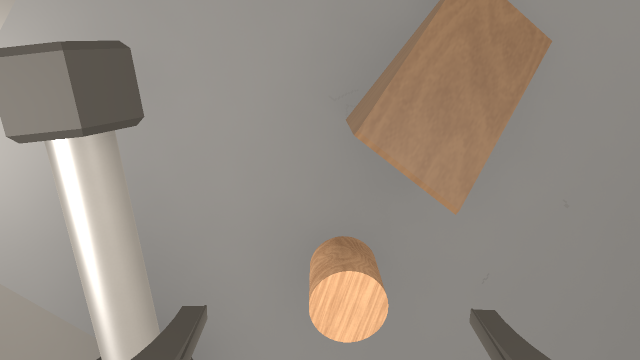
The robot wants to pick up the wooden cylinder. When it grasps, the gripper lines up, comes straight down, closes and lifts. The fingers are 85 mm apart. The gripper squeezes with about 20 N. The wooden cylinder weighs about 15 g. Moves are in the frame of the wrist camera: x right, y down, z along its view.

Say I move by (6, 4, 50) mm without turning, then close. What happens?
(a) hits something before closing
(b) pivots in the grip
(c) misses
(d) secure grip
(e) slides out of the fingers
d

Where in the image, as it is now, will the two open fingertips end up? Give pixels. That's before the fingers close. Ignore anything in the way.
(250, 286) and (446, 289)

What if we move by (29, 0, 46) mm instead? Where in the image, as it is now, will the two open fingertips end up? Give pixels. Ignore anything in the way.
(302, 280) and (501, 283)
